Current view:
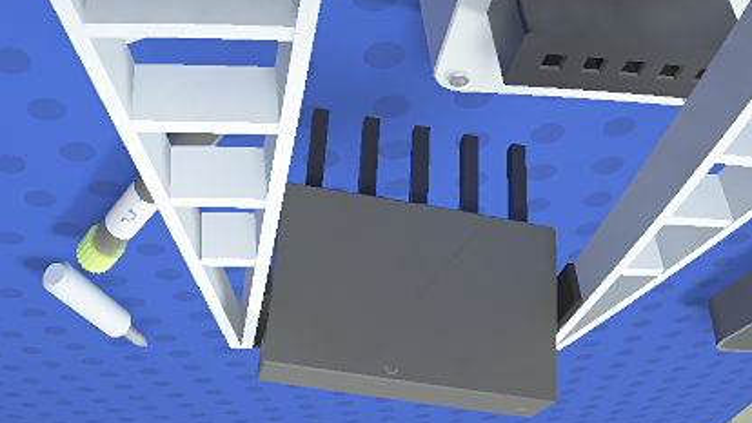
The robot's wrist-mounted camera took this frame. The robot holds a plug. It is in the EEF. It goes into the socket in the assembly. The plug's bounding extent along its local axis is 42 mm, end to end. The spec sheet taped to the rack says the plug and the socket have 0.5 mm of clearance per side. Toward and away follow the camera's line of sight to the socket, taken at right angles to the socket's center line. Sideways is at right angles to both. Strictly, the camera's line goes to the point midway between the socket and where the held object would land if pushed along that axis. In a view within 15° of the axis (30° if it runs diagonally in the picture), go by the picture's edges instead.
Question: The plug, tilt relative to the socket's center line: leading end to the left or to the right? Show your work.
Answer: Leading end at [420, 130]
30 mm back along its center line: [412, 308]
If it were straight, that would be at [444, 307]
The difference has a component of 30.6 px to the left
At about 6.89 px/mm, that's 30.6 / 6.89 = 4.4 mm
Its tail end leans asin(4.4 / 30) = 8° that way, so its leading end points to the right
=> right

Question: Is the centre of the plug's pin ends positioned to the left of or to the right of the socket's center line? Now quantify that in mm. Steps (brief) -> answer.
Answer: Leading end at [420, 130], socket at [632, 68]
Gap along the axis ≈ 15.5 mm
Pushed straight in, it lands at [408, 53]
Its miss has a component of 214.4 px to the left
Scale that way ≈ 5.68 px/mm
Offset = 214.4 / 5.68 = 37.7 mm
=> left, 37.7 mm

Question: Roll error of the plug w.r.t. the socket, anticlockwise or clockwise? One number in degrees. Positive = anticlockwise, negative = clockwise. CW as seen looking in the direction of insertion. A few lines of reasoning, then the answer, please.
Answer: Across its leading end, its midline runs from [313, 111] to [522, 149]
Matched to the socket, that would run from [312, 114] to [524, 147]
So it's rolled about 2° clockwise
=> -2

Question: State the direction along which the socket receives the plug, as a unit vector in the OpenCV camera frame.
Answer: [0.00, -0.92, 0.38]

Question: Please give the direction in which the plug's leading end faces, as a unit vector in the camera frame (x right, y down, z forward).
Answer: [0.15, -0.93, 0.35]

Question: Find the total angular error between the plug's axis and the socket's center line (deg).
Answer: 9 deg
